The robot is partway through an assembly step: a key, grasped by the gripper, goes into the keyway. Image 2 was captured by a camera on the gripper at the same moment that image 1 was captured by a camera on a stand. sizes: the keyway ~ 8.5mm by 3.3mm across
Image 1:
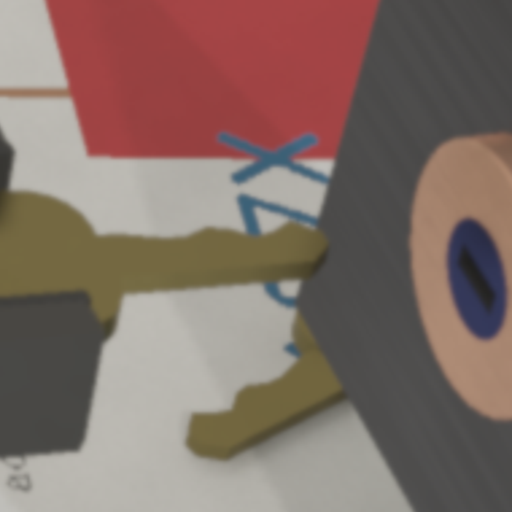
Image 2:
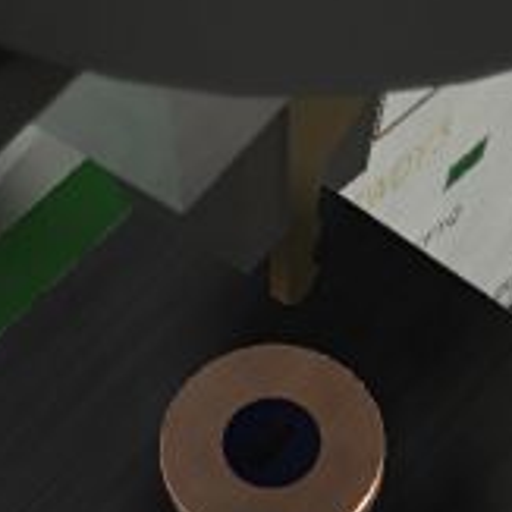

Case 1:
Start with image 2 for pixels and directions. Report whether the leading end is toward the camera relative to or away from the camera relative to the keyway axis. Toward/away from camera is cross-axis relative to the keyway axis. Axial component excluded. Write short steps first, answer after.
Image 2: leading end at [295, 292], keyway at [271, 442]
Image 1: leading end at [323, 246], keyway at [476, 279]
Let g be the gap along the axis, d the offset away from image 2's camera, and s the offset to the right in image 2
s ≈ 5.1 mm
In image 2 it looks 20.3 mm out along the axis: 0.4 g + 0.92 d - 0.03 s = 20.3
In image 1 it looks 16.6 mm out along the axis: 0.89 g + 0.45 d - 0.02 s = 16.6
Solving: g = 9.6 mm, d = 18.0 mm
=> away
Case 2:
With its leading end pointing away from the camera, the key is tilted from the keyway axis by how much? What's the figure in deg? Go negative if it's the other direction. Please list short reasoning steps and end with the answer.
If it were straight, the key would be seen about 31° from end-on
It's seen about 33° from end-on
Its tail end leans 33 - 31 = 2° away from the camera, so its leading end points toward the camera
=> -2
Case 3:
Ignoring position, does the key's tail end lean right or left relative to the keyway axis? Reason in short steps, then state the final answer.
Leading end at [295, 292]
30 mm back along its center line: [298, 151]
If it were straight, that would be at [288, 159]
The difference has a component of 10.7 px right
At about 8.6 px/mm, that's 10.7 / 8.6 = 1.2 mm
Its tail end leans asin(1.2 / 30) = 2° that way, so its leading end points left
=> right
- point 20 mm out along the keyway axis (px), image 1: [314, 300]
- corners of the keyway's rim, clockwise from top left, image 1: [463, 242], [496, 295], [490, 316], [457, 263]
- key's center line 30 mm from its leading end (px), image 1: [80, 266]
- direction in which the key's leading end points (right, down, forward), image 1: [0.98, -0.05, 0.20]
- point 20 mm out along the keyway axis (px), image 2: [264, 378]
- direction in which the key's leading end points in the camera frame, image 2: [0.00, 0.44, 0.90]
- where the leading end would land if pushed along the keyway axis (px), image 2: [297, 325]
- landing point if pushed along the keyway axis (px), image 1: [396, 237]
